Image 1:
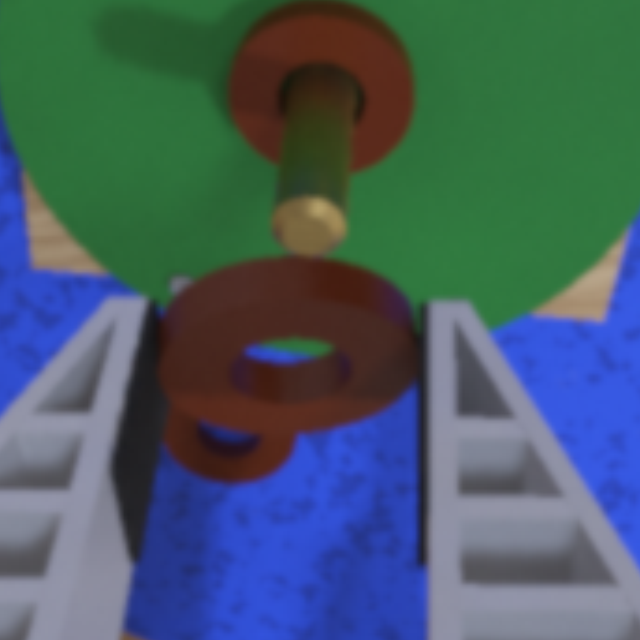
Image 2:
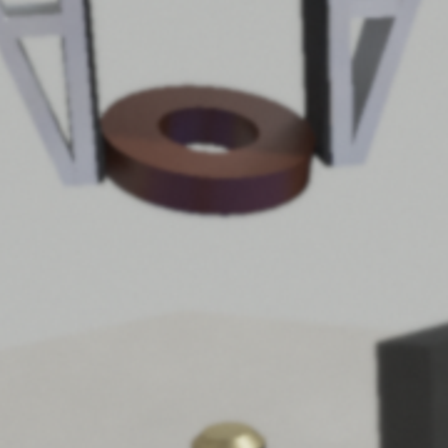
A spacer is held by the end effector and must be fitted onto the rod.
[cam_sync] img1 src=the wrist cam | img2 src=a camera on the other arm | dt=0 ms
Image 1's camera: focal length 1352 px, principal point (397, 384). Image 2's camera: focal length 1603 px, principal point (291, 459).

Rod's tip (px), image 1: (307, 235)
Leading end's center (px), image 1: (288, 329)
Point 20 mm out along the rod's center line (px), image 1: (297, 339)
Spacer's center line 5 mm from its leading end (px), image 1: (290, 369)
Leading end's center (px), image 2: (205, 167)
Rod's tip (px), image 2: (227, 430)
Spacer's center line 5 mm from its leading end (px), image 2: (208, 131)
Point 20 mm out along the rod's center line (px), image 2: (218, 279)
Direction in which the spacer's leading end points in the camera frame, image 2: [-0.10, 0.81, 0.58]
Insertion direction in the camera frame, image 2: [0.04, 0.93, 0.36]
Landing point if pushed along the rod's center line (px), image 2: (219, 400)
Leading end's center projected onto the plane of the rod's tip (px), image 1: (307, 158)

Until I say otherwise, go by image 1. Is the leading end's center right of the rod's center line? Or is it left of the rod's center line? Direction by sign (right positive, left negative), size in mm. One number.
-1.1

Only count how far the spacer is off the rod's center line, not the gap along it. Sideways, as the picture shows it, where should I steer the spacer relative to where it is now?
Further right

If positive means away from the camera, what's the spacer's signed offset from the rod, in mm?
-12.0 mm

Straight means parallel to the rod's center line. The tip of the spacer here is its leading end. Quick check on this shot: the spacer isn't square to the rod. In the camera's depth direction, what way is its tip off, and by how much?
Toward the camera, 15°

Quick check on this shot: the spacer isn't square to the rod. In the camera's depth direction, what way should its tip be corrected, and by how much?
Away from the camera, 15°

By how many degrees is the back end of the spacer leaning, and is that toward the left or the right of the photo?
8°, toward the right.

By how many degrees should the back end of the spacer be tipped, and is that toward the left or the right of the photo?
8°, toward the left.

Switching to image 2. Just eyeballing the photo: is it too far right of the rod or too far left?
It's too far left.

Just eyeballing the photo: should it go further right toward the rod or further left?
It should go further right.
